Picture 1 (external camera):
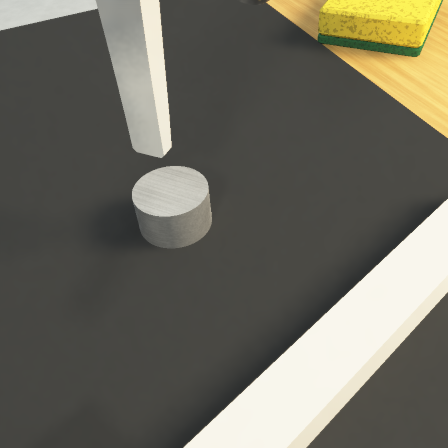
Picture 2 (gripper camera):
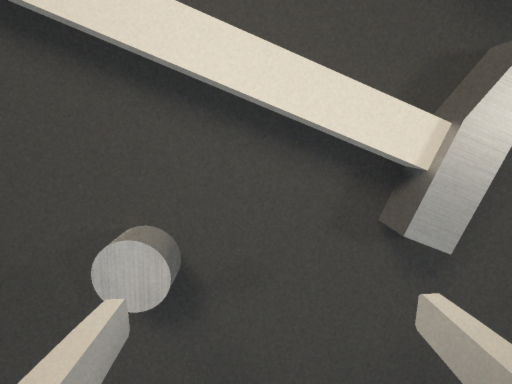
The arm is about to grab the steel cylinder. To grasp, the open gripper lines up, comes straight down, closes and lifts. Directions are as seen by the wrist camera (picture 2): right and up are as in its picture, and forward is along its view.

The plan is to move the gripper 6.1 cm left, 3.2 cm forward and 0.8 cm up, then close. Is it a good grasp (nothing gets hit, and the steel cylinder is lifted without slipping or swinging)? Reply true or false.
true

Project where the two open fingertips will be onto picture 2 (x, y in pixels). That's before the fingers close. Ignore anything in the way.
(29, 267) and (252, 264)

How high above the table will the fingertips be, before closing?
1.1 cm
